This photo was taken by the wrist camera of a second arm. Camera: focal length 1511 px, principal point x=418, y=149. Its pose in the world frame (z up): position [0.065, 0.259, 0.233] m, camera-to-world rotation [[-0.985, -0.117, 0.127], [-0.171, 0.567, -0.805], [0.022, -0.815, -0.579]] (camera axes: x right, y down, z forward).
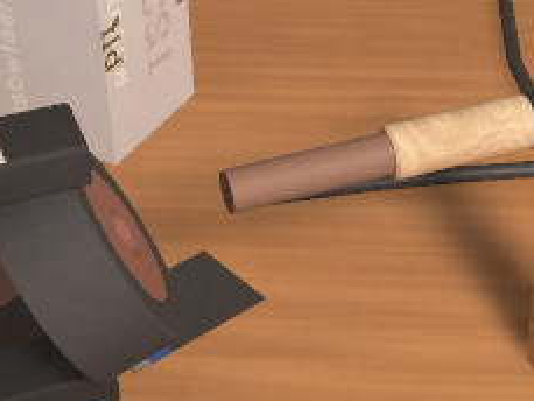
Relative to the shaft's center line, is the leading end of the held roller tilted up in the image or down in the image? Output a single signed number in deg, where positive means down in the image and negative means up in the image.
-17
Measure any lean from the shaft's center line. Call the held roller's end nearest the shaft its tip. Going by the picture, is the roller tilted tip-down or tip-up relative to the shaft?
tip-up
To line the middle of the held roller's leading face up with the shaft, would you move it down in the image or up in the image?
Up
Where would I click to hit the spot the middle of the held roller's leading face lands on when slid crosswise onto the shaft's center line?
x=119, y=217
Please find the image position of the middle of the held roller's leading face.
x=125, y=233
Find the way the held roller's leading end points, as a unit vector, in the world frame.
[-0.79, -0.43, 0.43]
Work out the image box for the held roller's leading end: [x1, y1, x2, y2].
[59, 131, 187, 336]
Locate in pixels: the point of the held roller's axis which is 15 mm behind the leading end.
x=49, y=278
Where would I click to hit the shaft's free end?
x=226, y=192
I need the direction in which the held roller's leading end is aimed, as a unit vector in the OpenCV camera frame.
[0.86, -0.51, 0.00]
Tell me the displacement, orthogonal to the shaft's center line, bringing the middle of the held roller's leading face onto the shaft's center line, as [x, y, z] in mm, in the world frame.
[2.0, -2.9, 0.8]
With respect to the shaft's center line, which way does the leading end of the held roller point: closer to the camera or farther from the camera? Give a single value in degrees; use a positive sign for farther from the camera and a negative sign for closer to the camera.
-20
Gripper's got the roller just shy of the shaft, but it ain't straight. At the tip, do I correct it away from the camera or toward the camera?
Away
